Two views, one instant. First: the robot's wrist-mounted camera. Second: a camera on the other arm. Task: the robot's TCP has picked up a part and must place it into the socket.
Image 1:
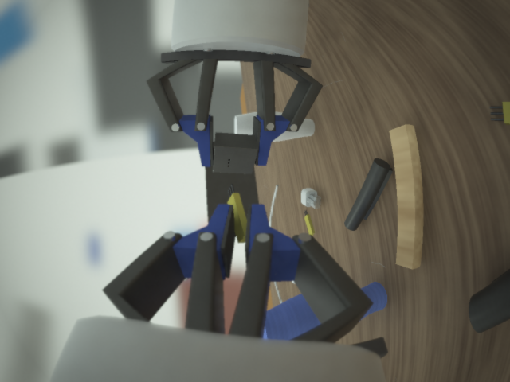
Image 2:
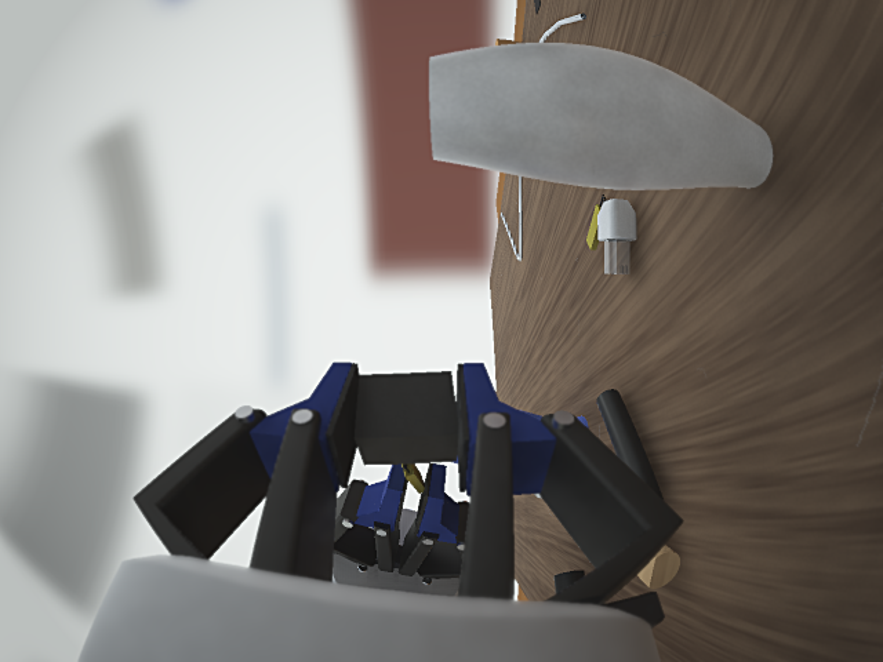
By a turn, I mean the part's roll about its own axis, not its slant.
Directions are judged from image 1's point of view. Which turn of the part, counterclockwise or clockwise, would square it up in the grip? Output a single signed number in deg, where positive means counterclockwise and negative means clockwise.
28
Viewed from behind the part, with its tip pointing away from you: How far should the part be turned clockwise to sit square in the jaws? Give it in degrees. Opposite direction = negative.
-28
